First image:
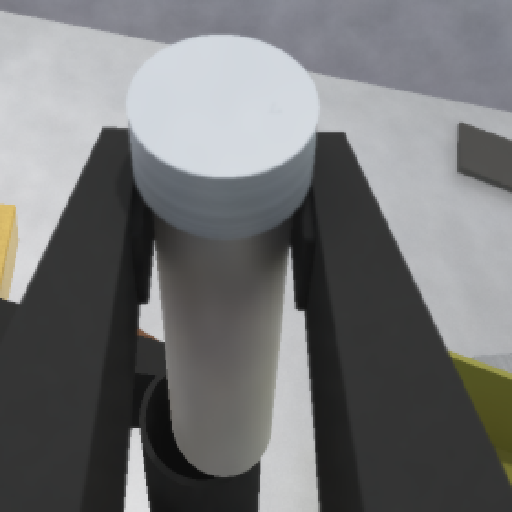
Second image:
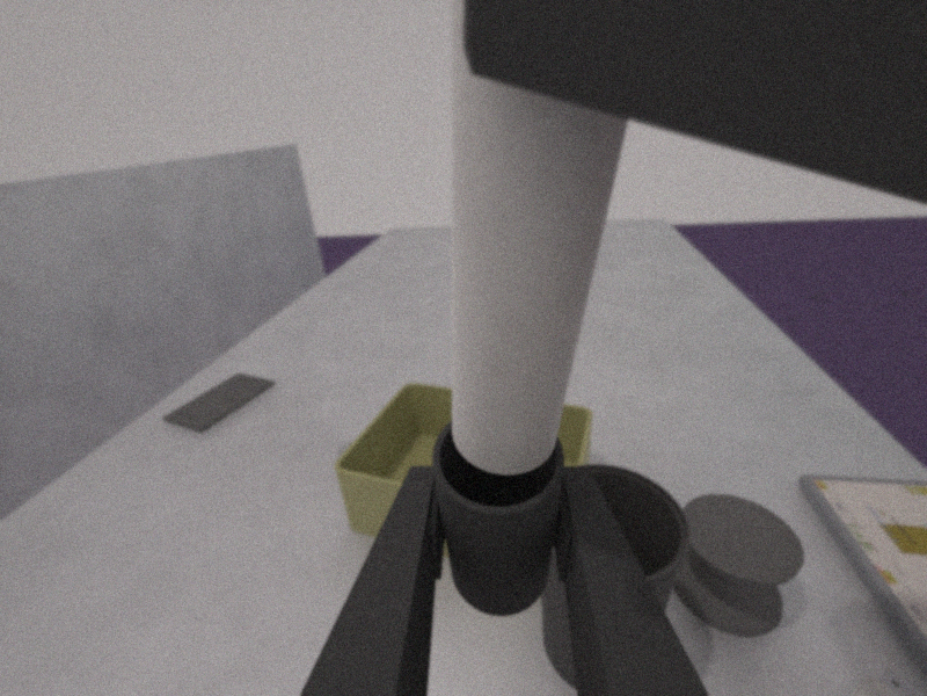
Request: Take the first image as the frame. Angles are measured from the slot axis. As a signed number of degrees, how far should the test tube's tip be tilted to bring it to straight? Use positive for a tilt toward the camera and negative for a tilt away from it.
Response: +4°
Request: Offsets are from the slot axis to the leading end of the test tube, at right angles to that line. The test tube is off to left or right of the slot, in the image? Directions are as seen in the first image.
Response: Right
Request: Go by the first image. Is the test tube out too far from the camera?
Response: No
